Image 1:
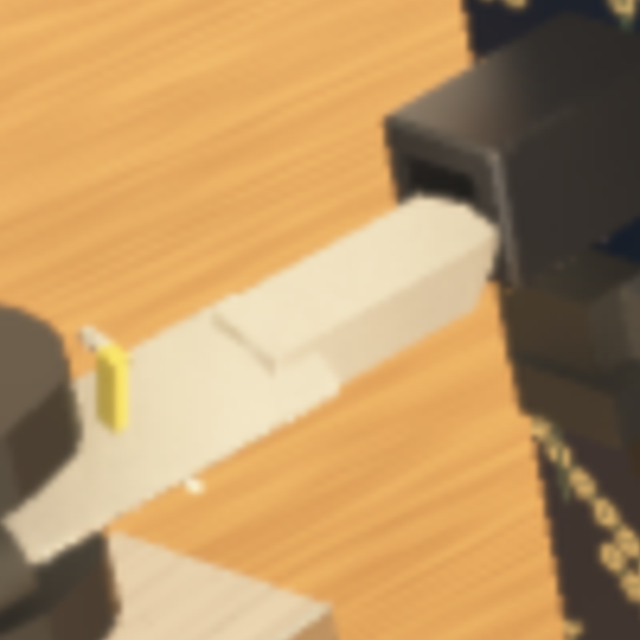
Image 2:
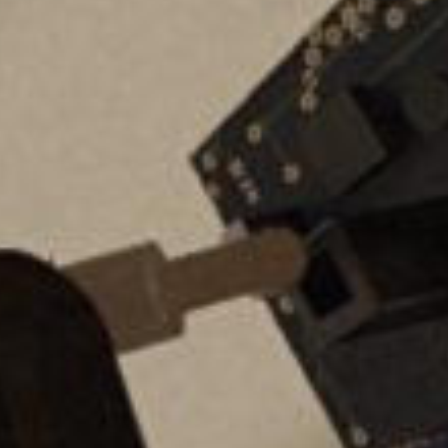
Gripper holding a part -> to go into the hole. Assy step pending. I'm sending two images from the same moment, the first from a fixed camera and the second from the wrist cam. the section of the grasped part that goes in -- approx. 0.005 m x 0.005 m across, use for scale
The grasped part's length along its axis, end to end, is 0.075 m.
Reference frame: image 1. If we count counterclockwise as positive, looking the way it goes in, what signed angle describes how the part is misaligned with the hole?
-19.1°
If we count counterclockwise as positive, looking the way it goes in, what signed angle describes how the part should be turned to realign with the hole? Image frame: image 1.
19.1°
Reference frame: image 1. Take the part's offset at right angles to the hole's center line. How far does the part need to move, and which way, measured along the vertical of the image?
2.3 mm toward the top
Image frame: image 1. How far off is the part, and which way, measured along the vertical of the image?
2.3 mm toward the bottom
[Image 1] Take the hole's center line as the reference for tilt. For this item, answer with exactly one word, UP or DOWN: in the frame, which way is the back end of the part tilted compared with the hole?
UP
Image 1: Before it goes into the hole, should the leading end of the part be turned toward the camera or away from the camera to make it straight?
away
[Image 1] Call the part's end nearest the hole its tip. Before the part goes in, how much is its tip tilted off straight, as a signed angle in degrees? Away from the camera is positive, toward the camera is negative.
-3.6°
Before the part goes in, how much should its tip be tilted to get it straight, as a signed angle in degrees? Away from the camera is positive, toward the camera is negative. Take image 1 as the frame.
+3.6°
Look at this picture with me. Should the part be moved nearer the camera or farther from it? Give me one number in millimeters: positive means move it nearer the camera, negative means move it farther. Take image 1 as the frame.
-3.0 mm
